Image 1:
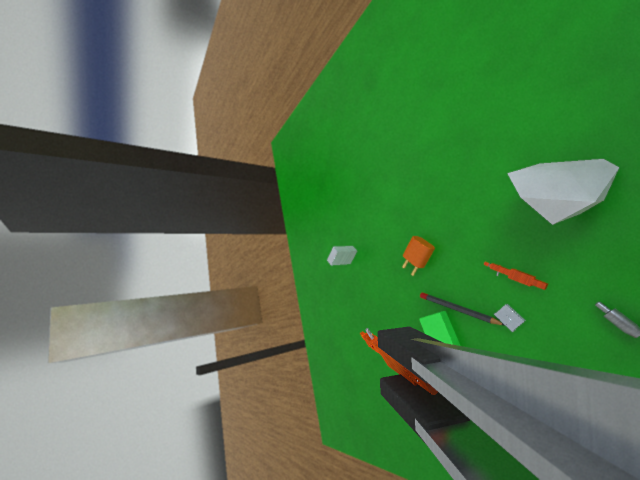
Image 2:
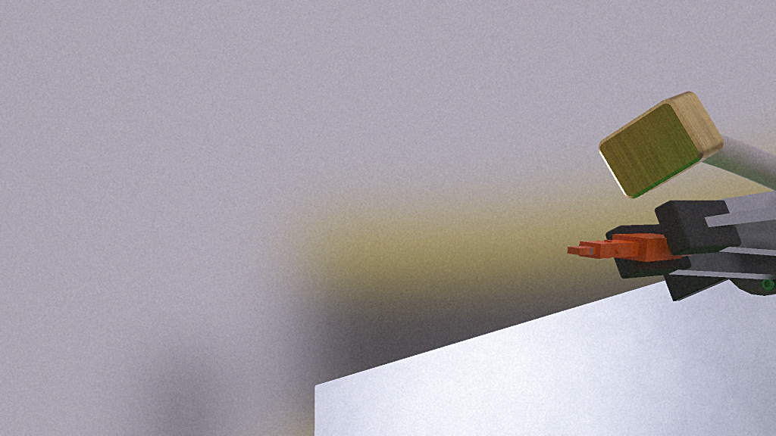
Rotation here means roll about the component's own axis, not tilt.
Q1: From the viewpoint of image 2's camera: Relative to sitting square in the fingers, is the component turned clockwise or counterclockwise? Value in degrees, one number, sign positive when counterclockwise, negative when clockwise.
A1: -29
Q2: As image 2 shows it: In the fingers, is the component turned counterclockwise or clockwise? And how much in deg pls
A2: 29° clockwise
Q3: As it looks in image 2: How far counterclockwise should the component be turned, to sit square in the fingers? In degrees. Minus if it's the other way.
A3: 29
